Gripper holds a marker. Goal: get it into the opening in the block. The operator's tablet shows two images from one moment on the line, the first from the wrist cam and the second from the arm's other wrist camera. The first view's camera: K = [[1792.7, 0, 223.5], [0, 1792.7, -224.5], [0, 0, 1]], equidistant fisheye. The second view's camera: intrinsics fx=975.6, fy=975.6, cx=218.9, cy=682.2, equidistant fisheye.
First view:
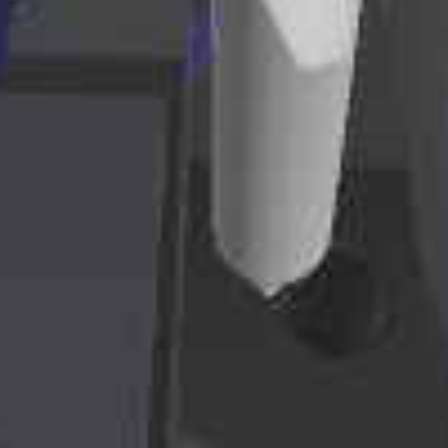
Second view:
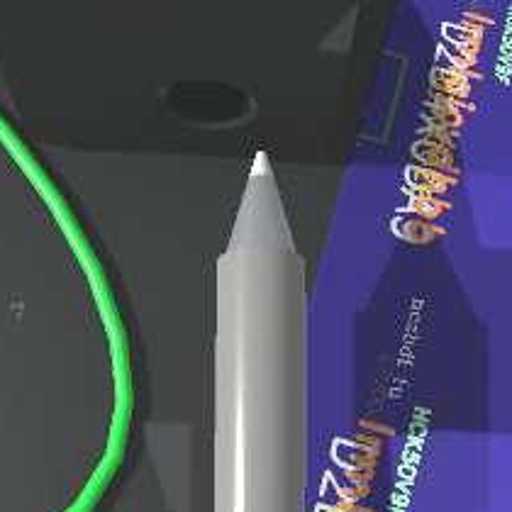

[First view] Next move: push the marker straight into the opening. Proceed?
Not yet. Swing the marker's back end 4° right, pivoting on its leading end. Move the marker 8.6 mm right and 5.9 mm farther from the camera. Then push it straight in.
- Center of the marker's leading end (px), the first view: [268, 290]
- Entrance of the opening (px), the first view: [334, 298]
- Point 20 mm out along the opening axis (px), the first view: [356, 242]
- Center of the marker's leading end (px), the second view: [261, 153]
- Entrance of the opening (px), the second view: [206, 105]
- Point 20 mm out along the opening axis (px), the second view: [194, 208]
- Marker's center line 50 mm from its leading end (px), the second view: [260, 448]
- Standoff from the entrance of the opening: 10.3 mm
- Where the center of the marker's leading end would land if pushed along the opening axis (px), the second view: [266, 101]
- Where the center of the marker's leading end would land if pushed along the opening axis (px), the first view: [260, 317]
